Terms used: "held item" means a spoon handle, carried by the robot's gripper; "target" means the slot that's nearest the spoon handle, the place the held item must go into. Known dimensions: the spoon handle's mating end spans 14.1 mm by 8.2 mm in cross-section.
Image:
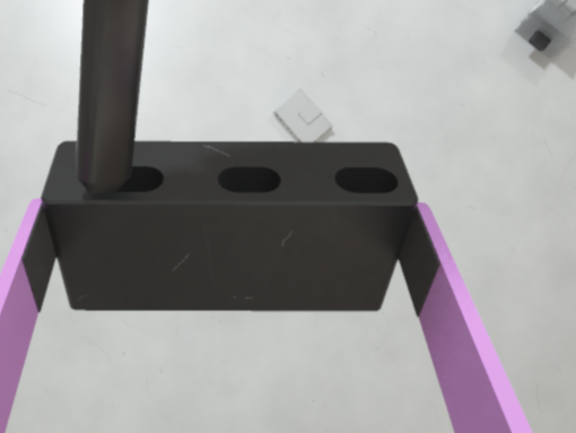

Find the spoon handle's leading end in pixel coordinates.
(102, 188)

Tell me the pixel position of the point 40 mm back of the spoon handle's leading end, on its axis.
(114, 26)

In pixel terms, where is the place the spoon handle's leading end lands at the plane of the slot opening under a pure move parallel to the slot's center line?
(103, 191)

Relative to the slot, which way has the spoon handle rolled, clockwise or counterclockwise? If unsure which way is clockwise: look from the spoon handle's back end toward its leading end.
Counterclockwise

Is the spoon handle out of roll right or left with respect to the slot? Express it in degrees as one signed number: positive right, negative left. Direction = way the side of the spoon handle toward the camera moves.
26

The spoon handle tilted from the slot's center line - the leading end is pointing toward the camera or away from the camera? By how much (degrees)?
Toward, 11 degrees

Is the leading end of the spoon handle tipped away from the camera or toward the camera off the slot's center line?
Toward

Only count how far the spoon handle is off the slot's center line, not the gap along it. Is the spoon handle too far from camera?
No

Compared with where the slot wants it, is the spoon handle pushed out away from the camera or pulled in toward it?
Pulled in

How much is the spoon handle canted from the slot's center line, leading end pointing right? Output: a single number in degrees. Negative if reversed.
-11

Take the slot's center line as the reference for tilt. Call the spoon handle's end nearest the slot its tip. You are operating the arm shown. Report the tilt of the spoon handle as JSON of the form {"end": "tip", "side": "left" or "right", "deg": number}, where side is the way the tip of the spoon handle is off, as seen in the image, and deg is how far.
{"end": "tip", "side": "left", "deg": 11}
